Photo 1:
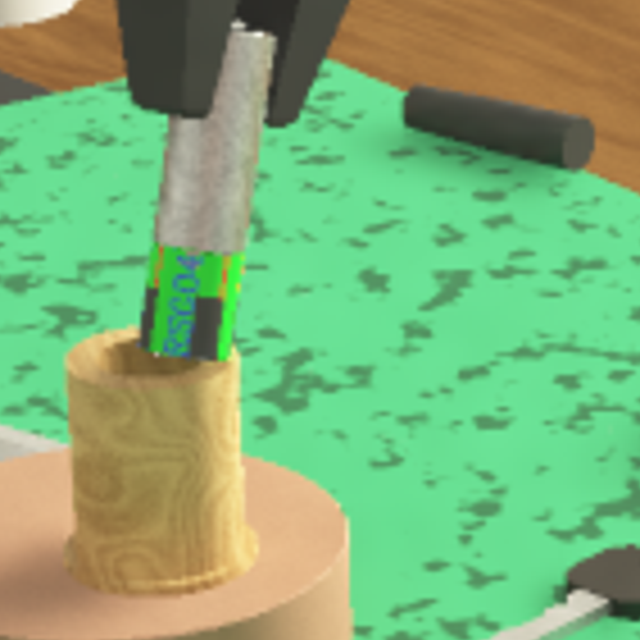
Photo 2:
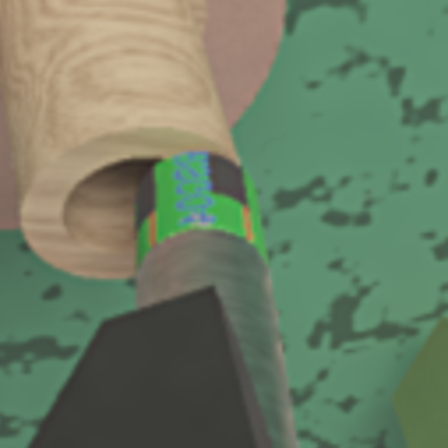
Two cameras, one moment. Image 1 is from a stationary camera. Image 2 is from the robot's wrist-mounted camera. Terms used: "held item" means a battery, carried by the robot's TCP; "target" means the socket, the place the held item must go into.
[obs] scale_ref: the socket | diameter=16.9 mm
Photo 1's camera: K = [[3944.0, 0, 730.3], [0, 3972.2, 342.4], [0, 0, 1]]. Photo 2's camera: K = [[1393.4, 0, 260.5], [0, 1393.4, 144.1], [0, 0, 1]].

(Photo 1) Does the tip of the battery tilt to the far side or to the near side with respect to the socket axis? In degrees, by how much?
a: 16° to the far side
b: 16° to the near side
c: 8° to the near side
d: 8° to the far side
b

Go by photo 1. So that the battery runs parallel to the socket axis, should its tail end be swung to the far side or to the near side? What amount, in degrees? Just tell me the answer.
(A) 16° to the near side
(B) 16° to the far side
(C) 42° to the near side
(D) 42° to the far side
A

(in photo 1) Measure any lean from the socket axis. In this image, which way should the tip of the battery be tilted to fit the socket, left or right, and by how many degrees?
Right, 11 degrees

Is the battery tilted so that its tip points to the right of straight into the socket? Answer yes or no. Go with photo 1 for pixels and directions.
no

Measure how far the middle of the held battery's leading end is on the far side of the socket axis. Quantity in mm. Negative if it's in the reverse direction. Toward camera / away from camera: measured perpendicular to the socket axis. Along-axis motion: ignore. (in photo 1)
-5

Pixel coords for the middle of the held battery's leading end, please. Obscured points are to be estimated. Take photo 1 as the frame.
[183, 354]

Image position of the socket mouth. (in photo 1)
[151, 357]

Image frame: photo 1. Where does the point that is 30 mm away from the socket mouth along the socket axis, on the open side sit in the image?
[142, 172]

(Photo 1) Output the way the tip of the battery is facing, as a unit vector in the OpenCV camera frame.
[-0.15, 0.99, 0.07]

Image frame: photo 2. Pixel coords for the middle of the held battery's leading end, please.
[196, 203]

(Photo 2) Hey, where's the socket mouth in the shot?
[134, 206]

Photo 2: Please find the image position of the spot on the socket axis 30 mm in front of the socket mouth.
[183, 423]

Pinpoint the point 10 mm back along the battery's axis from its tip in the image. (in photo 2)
[200, 250]

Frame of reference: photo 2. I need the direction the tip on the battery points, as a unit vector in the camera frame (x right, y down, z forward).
[-0.09, -0.48, 0.87]

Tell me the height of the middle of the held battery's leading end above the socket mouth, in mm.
2 mm

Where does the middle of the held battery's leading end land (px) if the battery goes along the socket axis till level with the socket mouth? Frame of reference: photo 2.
[192, 189]

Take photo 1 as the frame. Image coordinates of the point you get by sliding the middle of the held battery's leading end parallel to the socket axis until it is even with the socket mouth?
[183, 368]

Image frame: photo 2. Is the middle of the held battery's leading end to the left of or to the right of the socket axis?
right

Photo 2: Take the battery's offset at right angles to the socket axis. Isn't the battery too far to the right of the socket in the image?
Yes
